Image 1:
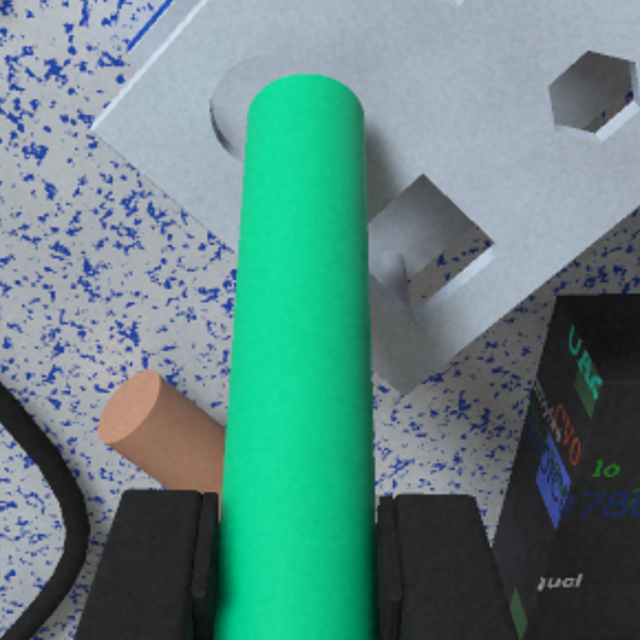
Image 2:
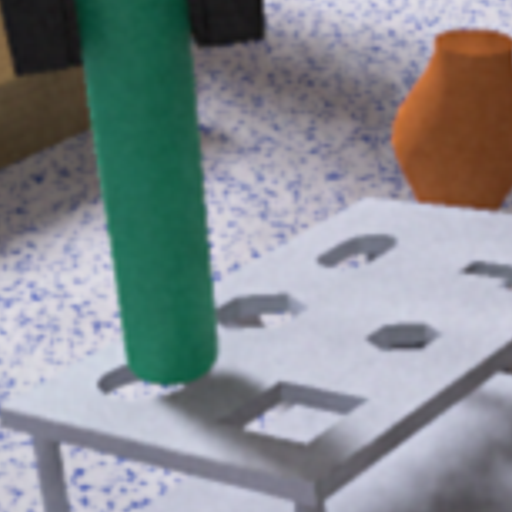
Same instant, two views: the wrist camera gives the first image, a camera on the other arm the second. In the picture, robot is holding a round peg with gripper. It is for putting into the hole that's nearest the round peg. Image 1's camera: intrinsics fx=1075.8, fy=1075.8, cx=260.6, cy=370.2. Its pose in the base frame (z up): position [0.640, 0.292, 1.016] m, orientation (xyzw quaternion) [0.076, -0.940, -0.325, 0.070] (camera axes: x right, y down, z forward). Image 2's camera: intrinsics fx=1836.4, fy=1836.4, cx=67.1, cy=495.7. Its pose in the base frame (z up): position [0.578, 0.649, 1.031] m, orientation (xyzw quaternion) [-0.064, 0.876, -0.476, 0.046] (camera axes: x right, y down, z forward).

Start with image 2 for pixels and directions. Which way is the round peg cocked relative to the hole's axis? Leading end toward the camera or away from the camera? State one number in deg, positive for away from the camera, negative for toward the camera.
22

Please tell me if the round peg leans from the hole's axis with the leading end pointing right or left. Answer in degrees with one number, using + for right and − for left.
0

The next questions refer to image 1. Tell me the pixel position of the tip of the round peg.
(305, 121)

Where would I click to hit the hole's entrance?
(268, 113)

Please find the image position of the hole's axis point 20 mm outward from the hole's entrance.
(263, 163)

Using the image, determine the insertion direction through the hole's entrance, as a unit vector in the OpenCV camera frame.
[0.04, -0.53, 0.84]

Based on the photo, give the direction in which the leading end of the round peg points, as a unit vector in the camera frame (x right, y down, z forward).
[0.04, -0.81, 0.59]

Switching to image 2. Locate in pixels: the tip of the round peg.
(172, 352)

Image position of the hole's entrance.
(144, 378)

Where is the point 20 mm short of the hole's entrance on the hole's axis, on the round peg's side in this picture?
(130, 275)

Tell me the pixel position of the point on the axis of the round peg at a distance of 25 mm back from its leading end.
(159, 247)

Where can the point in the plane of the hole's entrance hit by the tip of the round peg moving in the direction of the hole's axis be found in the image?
(174, 374)

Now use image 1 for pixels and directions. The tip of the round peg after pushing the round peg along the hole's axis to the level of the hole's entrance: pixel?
(305, 111)
